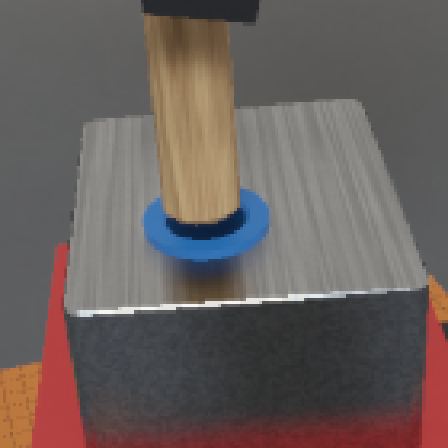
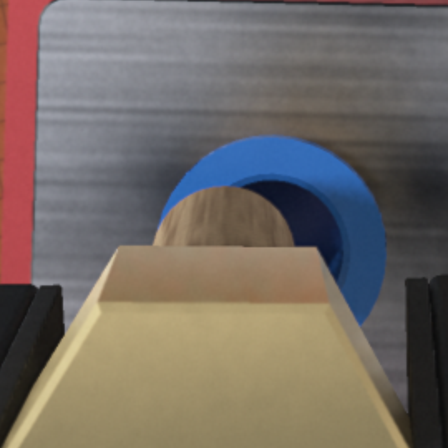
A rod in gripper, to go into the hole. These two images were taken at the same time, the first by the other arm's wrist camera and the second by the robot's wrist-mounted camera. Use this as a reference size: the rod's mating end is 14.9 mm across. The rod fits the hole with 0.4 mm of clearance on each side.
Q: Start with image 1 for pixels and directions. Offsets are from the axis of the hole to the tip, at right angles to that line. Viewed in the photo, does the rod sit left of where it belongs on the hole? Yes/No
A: Yes

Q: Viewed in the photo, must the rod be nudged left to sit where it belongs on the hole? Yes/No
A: No

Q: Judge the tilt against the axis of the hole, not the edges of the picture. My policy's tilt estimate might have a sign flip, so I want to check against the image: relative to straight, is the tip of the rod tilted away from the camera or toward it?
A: The tip is tilted toward the camera.

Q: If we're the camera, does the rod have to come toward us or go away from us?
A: away from us

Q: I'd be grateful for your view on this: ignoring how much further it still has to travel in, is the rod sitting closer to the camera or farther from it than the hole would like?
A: closer
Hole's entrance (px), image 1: (205, 215)
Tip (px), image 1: (202, 210)
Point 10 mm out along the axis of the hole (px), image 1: (202, 171)
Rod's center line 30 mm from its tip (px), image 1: (189, 61)
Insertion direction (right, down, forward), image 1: [0.09, 0.85, 0.51]
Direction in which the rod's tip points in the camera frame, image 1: [0.10, 0.89, 0.44]
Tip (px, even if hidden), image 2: (223, 254)
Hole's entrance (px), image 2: (270, 253)
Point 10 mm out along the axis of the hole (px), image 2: (264, 273)
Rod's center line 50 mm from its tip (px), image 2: (215, 389)
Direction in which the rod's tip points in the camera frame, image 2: [-0.08, 0.02, 1.00]
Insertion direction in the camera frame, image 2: [0.00, 0.01, 1.00]
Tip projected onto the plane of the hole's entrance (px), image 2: (227, 246)
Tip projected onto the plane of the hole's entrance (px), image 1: (203, 228)

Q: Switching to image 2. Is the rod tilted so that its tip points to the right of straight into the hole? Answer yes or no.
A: no

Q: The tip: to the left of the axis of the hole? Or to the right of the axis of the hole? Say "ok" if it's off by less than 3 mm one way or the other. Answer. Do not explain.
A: Left

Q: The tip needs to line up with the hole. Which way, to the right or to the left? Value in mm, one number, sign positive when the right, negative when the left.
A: +5
